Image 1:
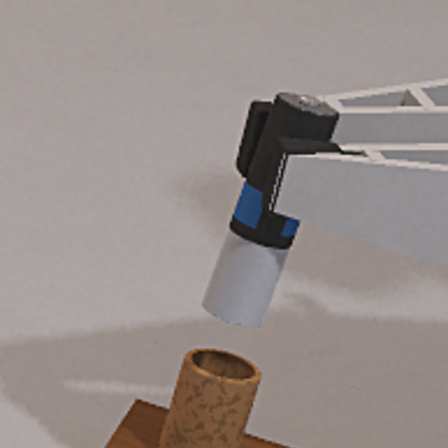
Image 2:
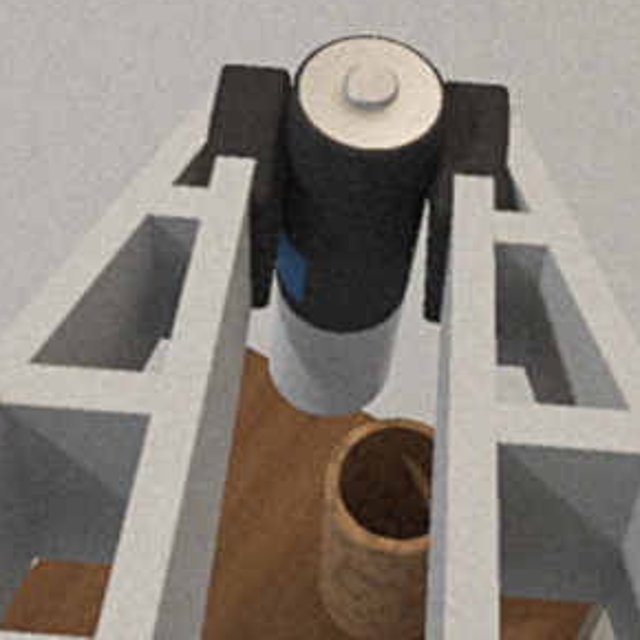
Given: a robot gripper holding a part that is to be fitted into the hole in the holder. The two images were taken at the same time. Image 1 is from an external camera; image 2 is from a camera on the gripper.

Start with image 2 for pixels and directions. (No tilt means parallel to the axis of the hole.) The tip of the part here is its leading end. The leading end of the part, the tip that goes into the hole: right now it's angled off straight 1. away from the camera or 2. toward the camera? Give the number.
1
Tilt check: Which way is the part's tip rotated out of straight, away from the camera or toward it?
The tip is rotated 5° away from the camera.
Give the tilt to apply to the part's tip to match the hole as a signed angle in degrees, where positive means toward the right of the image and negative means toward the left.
+3°
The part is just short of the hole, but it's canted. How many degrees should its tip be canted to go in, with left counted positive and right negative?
-3°
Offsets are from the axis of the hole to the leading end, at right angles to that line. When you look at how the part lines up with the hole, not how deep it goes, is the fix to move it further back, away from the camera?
No
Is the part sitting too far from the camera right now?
Yes
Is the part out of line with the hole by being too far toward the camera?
No
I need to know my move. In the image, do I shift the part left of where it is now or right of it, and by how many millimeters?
Right of it, 10 mm
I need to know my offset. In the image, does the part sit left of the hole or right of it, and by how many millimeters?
Left of it, 10 mm
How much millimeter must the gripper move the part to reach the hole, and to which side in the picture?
10 mm to the right
